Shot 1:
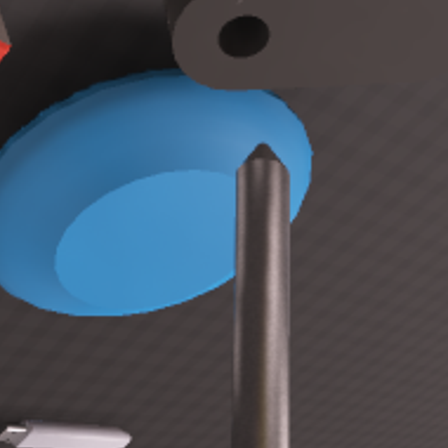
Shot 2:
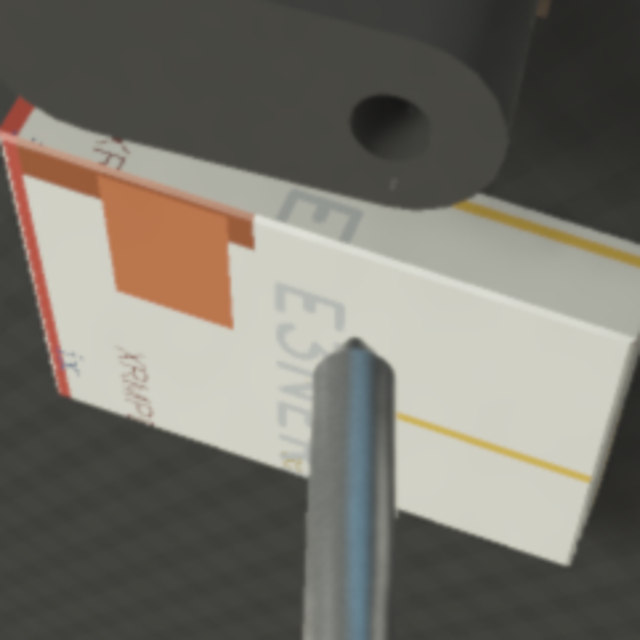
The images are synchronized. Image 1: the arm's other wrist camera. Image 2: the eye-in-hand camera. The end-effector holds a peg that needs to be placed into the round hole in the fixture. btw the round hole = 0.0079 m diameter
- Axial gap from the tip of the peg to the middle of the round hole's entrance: 22.7 mm
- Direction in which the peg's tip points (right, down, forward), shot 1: [0.00, -0.96, 0.27]
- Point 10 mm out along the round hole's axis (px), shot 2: (369, 211)
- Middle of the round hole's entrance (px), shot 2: (391, 128)
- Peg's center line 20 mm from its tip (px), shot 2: (351, 520)
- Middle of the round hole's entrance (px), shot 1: (243, 37)
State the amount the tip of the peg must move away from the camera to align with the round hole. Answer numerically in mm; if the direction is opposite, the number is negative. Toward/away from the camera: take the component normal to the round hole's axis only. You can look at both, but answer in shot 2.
-2.0
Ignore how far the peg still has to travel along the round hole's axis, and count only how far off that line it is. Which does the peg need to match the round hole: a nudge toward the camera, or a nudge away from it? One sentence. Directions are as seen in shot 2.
It needs a nudge toward the camera.
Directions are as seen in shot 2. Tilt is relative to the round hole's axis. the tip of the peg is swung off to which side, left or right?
left
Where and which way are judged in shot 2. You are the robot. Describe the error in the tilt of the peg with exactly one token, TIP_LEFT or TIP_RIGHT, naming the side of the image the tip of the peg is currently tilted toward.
TIP_LEFT
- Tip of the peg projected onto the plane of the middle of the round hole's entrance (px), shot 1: (235, 26)
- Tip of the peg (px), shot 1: (263, 146)
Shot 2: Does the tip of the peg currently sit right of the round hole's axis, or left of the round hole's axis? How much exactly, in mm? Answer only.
1.6 mm right
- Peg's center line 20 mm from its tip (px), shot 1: (261, 277)
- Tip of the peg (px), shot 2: (355, 343)
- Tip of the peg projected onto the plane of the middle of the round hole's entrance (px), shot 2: (403, 149)
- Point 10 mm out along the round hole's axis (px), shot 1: (255, 87)
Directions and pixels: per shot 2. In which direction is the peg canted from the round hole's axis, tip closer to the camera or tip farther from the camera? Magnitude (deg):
8.9° farther
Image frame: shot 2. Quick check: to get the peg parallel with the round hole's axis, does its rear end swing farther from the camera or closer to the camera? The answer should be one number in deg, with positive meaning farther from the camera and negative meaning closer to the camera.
8.9
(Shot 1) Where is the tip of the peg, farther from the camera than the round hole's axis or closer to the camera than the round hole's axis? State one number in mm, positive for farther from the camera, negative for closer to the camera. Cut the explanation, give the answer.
-2.4
